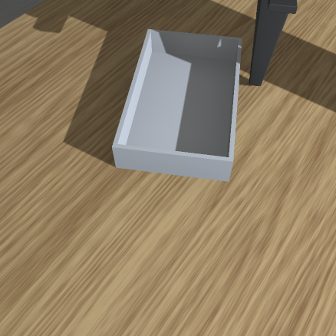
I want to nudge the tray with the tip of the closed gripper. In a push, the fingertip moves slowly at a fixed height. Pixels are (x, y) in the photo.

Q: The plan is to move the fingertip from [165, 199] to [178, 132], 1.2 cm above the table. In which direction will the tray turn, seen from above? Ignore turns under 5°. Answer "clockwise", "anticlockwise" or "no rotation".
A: no rotation

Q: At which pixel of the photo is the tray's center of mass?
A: [184, 101]
